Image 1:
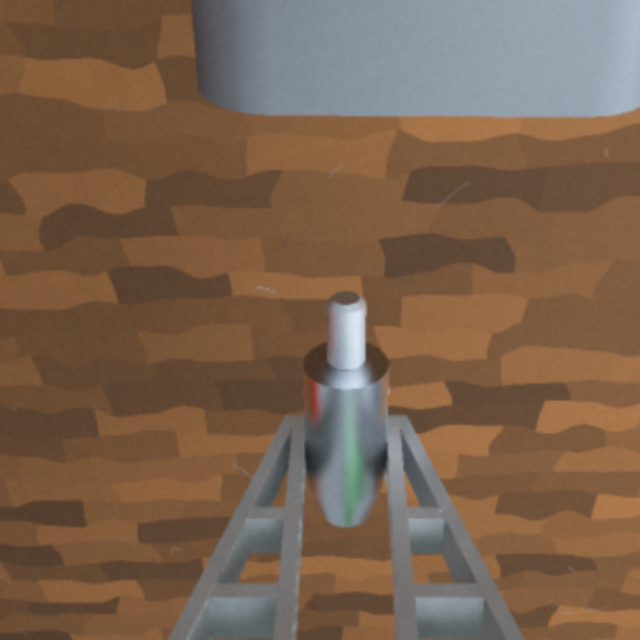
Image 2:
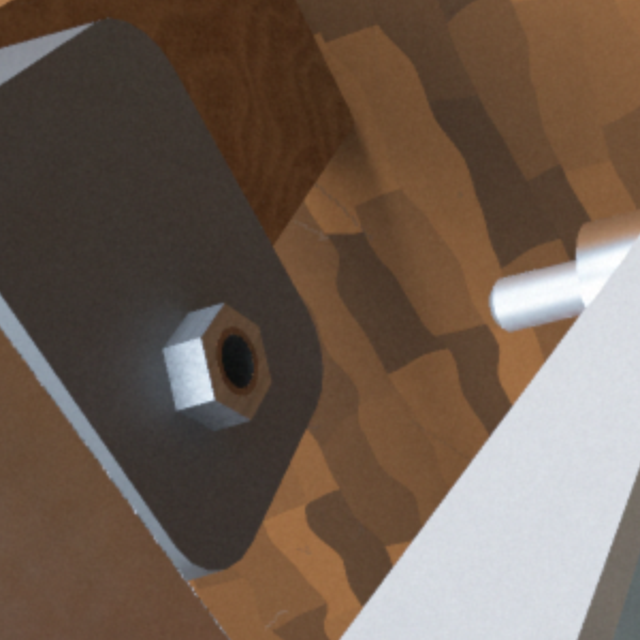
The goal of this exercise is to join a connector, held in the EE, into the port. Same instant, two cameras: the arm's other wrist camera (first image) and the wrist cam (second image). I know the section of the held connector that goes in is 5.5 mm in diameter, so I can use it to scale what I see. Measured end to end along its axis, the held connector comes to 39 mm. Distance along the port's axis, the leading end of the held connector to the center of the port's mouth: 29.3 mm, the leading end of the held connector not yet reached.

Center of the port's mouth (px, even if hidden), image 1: [345, 87]
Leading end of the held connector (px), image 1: [346, 297]
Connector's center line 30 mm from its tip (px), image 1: [346, 465]
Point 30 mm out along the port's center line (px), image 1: [342, 279]
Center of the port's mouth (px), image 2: [237, 361]
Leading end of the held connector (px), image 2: [498, 306]
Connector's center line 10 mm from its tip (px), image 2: [591, 284]
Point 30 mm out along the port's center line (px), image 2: [513, 280]
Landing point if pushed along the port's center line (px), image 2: [216, 389]
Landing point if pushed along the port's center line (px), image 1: [348, 104]
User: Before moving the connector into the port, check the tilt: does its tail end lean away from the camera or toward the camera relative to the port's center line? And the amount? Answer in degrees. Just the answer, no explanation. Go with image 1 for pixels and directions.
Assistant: Toward, 6.2 deg
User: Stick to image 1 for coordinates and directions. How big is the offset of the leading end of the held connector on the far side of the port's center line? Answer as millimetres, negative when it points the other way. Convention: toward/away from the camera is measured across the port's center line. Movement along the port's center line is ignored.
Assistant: -5.2
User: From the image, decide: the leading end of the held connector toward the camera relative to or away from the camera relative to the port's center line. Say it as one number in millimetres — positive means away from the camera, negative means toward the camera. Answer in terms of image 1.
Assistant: -5.2
